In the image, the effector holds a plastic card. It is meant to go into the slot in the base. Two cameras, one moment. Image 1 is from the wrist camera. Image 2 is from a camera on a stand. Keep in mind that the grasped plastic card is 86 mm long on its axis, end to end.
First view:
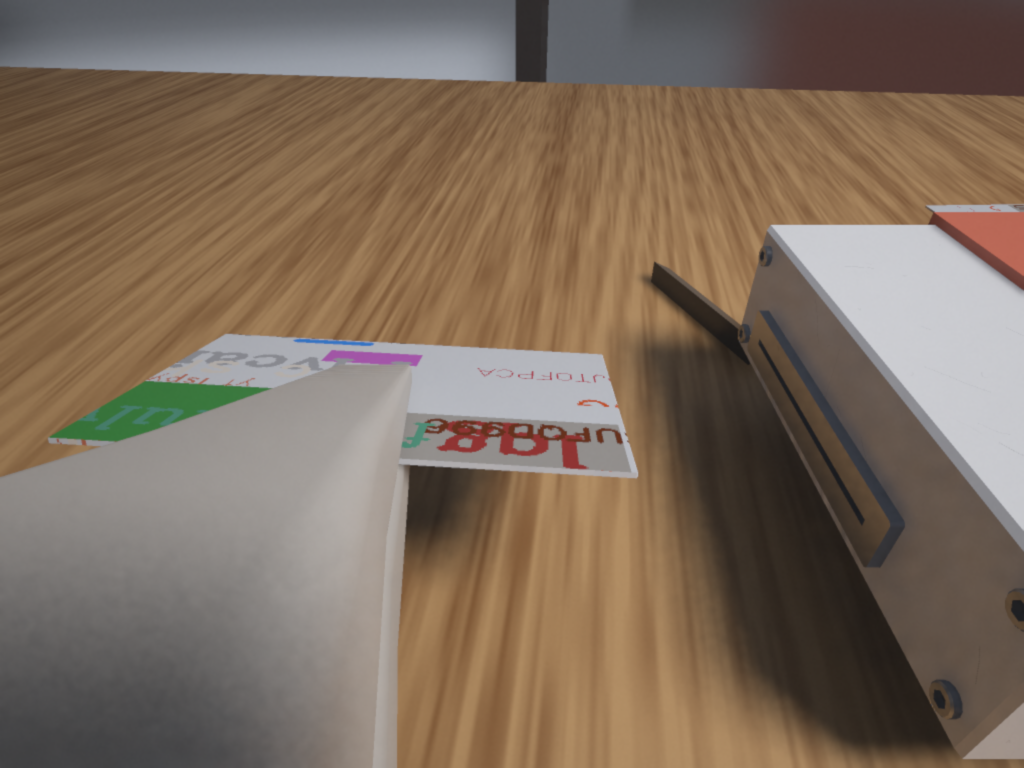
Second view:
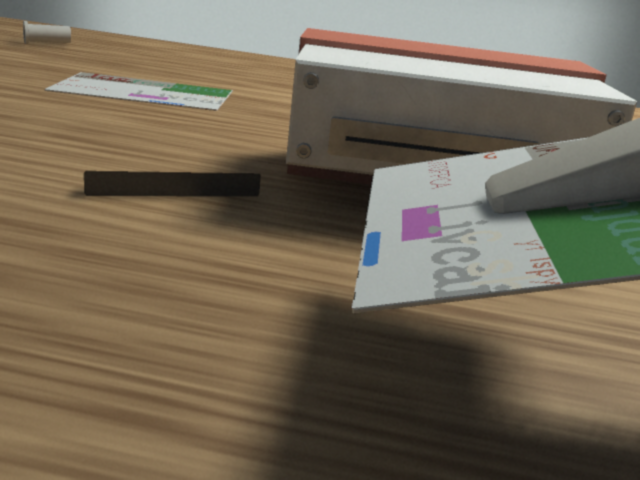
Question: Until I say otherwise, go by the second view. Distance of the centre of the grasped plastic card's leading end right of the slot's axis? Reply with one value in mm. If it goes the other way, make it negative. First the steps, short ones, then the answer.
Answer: Tip at [480, 155], slot at [432, 149]
Gap along the axis ≈ 39.6 mm
Pushed straight in, it lands at [461, 121]
Its miss has a component of 26.8 px right
Scale that way ≈ 3.27 px/mm
Offset = 26.8 / 3.27 = 8.2 mm
Answer: 8.2

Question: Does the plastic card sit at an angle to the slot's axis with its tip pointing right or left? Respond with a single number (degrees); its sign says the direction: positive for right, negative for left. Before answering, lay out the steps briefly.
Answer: Tip at [480, 155]
50 mm back along its center line: [505, 214]
If it were straight, that would be at [518, 223]
The difference has a component of 13.6 px left
At about 5.34 px/mm, that's 13.6 / 5.34 = 2.5 mm
Its tail end leans asin(2.5 / 50) = 3° that way, so its tip points right
Answer: 3

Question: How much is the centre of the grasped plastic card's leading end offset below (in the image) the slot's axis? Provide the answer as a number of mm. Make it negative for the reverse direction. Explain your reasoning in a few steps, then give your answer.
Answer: Tip at [480, 155], slot at [432, 149]
Gap along the axis ≈ 39.6 mm
Pushed straight in, it lands at [461, 121]
Its miss has a component of 27.7 px up in the image
Scale that way ≈ 3.21 px/mm
Offset = 27.7 / 3.21 = 8.6 mm
Answer: -8.6

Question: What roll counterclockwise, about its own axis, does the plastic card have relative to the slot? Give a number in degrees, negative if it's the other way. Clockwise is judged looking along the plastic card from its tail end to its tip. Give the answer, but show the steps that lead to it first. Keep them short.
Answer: Across its tip, its midline runs from [380, 170] to [584, 139]
Matched to the slot, that would run from [380, 141] to [581, 169]
So it's rolled about 17° counterclockwise
Answer: 17

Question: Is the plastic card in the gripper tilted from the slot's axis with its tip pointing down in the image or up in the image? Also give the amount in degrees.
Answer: 2° down

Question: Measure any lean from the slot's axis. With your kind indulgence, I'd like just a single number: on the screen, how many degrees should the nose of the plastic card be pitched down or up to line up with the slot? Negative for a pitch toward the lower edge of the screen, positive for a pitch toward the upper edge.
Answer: +2°
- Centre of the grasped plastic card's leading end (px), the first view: [616, 402]
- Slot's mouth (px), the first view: [802, 416]
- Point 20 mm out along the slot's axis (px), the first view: [703, 416]
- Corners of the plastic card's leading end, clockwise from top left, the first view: [603, 356], [637, 468], [636, 473], [602, 360]
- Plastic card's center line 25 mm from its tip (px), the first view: [480, 394]
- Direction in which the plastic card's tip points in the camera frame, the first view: [1.00, 0.06, -0.03]
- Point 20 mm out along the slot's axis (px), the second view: [438, 166]
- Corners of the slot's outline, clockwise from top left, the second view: [348, 136], [518, 157], [517, 161], [347, 140]
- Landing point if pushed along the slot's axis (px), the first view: [831, 402]

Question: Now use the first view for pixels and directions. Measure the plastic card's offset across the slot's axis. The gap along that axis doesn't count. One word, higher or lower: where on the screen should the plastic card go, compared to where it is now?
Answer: lower

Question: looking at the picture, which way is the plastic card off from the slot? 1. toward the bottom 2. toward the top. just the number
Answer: 2
